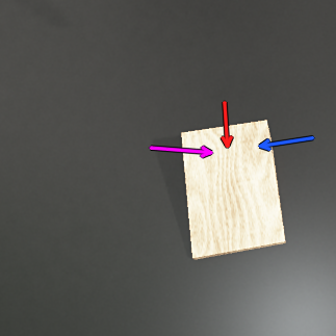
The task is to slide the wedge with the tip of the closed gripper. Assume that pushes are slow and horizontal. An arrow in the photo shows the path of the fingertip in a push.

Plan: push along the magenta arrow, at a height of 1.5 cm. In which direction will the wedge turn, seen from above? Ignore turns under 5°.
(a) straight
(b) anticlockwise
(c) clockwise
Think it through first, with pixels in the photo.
The push goes from [151, 147] to [210, 152].
In the photo, it goes mostly right.
The center of mass is at [232, 176]. Projected to the push's height, it's at [229, 169].
The push's line passes above the center of mass.
Pushing right, above the center of mass, turns it clockwise.
Answer: c
